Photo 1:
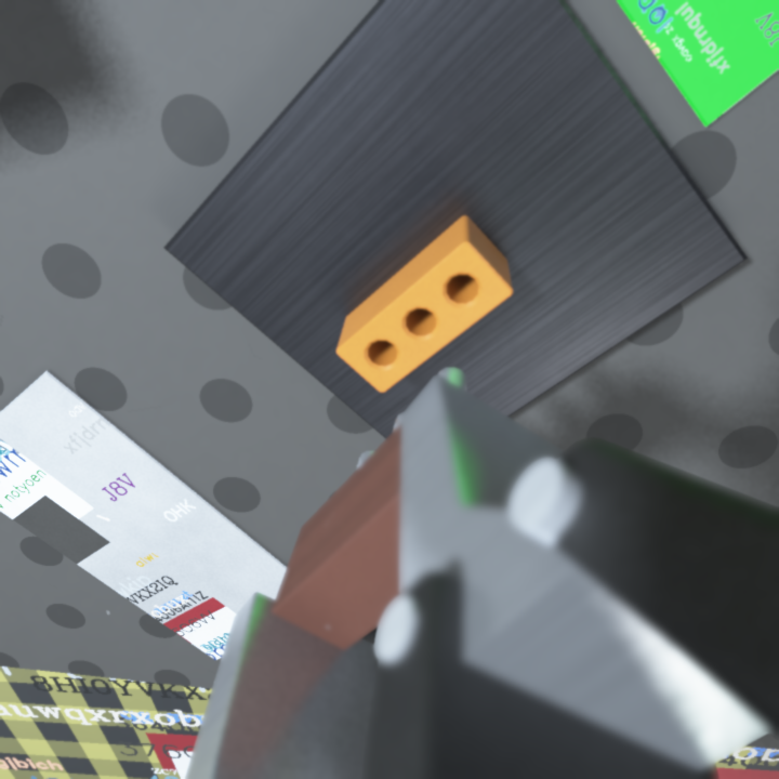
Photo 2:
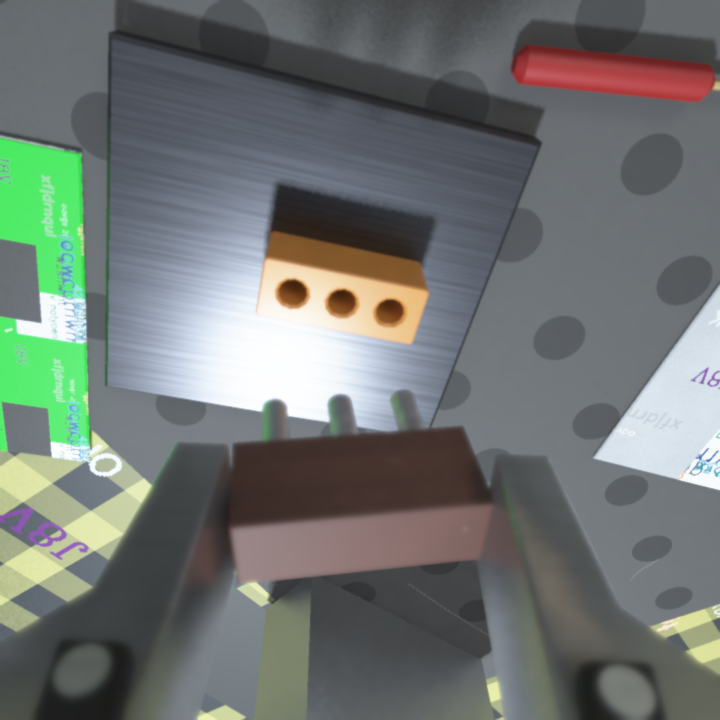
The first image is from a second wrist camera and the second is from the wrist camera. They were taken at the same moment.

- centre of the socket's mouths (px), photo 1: (420, 323)
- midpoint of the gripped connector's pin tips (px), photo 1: (409, 422)
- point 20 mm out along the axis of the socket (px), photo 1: (416, 372)
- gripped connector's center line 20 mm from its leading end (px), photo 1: (389, 511)
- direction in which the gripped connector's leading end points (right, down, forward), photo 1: [0.17, -0.60, 0.78]
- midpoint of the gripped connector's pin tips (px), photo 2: (339, 403)
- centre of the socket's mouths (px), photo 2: (342, 303)
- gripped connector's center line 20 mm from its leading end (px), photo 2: (353, 482)
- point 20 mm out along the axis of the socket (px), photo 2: (343, 347)
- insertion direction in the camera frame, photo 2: [-0.04, -0.55, 0.84]
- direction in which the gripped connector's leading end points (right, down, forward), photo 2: [-0.14, -0.58, 0.80]
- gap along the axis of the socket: 38.1 mm
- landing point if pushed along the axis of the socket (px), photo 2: (338, 307)
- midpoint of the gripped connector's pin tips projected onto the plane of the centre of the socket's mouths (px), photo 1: (419, 318)
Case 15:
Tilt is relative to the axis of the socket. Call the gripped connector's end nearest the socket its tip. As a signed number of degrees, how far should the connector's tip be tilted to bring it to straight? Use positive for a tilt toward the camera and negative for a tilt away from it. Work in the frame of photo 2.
-2°
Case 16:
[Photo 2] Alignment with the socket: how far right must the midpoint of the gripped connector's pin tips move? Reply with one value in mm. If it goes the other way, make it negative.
0.9
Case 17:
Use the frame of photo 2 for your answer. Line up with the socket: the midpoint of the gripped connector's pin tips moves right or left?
right
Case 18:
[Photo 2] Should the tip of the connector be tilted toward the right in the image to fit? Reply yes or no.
yes
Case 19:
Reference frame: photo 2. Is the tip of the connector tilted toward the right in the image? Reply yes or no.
no
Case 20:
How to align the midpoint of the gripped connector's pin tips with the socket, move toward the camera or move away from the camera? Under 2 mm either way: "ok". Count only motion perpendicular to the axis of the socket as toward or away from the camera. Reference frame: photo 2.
ok
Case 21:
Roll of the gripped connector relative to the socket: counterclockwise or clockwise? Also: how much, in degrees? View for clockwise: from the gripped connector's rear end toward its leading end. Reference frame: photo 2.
counterclockwise, 12 degrees
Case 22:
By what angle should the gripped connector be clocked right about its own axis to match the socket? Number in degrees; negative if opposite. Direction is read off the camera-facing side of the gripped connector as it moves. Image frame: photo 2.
12
